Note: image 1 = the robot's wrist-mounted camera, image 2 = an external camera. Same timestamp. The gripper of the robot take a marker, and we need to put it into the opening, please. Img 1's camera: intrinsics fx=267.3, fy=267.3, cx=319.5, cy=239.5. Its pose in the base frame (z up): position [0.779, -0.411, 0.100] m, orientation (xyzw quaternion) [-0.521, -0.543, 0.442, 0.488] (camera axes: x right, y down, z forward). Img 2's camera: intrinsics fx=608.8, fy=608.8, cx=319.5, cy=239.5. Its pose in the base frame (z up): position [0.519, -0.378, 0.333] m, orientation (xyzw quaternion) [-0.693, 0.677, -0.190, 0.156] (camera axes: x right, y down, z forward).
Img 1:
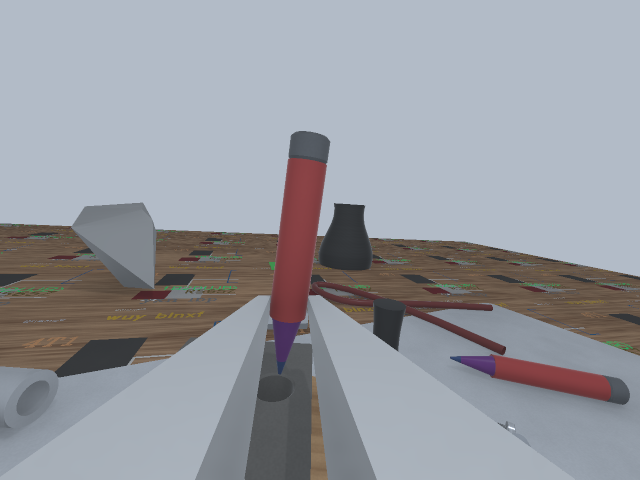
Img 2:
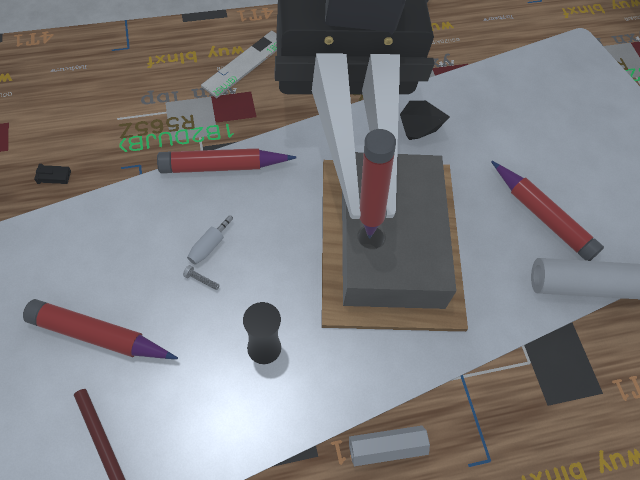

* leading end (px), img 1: [279, 373]
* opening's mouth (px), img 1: [273, 386]
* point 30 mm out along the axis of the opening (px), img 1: [277, 310]
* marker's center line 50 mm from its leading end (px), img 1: [296, 246]
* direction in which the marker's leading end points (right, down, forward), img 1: [-0.14, 0.98, 0.13]
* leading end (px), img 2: [369, 237]
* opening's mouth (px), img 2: [371, 236]
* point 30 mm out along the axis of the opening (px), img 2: [378, 209]
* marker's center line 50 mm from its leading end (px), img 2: [375, 188]
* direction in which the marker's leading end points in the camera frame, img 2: [0.02, 0.47, 0.88]
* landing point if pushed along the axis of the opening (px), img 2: [368, 240]
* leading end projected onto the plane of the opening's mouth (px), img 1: [279, 382]
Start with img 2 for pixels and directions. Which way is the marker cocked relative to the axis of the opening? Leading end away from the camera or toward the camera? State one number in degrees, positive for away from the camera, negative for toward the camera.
1
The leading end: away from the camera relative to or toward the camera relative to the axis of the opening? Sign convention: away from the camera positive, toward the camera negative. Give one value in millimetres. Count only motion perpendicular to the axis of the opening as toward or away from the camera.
-2.8
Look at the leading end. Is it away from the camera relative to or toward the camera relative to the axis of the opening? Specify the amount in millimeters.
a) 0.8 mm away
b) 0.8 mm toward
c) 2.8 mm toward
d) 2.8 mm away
c
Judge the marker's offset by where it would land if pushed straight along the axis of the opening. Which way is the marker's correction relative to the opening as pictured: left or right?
Right
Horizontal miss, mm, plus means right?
-1.0 mm
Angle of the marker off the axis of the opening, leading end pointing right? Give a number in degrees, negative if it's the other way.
4
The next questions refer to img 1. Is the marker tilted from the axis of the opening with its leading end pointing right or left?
left
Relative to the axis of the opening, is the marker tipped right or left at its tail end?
right
